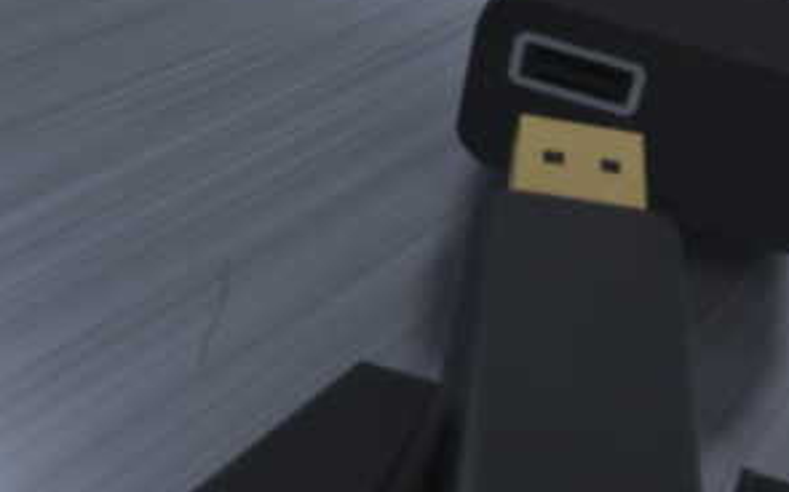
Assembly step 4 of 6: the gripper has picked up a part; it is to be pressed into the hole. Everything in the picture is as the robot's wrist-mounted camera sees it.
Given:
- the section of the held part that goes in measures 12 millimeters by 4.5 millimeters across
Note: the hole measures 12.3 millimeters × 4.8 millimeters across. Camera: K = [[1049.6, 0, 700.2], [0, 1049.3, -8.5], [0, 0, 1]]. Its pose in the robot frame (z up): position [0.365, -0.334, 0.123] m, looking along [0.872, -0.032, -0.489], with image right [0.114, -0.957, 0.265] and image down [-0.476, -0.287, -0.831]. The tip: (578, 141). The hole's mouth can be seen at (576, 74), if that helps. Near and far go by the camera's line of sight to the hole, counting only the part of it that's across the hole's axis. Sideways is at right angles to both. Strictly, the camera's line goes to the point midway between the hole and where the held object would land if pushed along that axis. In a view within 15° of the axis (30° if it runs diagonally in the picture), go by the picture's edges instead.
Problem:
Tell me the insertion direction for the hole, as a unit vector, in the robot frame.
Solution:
[1.00, 0.00, 0.00]

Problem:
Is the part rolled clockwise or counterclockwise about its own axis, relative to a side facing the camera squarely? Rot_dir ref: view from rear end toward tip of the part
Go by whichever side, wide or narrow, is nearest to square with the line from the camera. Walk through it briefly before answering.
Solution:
Across its tip, its midline runs from (516, 131) to (638, 151)
Square to the camera, that would run from (515, 139) to (640, 142)
So it's rolled about 10° clockwise
Answer: Clockwise

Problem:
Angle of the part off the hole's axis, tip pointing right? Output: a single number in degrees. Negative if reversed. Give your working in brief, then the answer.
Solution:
Tip at (578, 141)
30 mm back along its center line: (568, 403)
If it were straight, that would be at (488, 390)
The difference has a component of 79.5 px right
At about 13.79 px/mm, that's 79.5 / 13.79 = 5.8 mm
Its rear end leans asin(5.8 / 30) = 11° that way, so its tip points left
Answer: -11

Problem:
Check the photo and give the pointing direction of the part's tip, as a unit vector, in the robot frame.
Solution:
[0.98, 0.19, -0.01]

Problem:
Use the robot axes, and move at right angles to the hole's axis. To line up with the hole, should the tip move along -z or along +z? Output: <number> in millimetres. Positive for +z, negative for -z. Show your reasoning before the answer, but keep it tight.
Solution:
Move right ≈ -2.6 mm, along [0.00, -1.00, -0.08]
Move farther from the camera ≈ 1.2 mm, along [0.00, 0.08, -1.00]
z: -2.6 × -0.08 + 1.2 × -1.0 = -1.0 mm
Answer: -1.0

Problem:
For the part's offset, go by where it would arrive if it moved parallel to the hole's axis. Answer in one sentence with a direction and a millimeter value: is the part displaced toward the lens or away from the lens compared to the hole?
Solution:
It is displaced 1.2 mm toward the lens.

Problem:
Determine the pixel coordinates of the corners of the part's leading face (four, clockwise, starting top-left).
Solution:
(521, 112), (643, 133), (633, 168), (512, 149)

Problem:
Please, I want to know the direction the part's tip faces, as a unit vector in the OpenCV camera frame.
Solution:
[-0.08, -0.51, 0.85]

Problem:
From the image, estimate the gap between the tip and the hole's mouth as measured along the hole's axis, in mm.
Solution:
12.1

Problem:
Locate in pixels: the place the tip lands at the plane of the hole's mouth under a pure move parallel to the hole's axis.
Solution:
(602, 73)
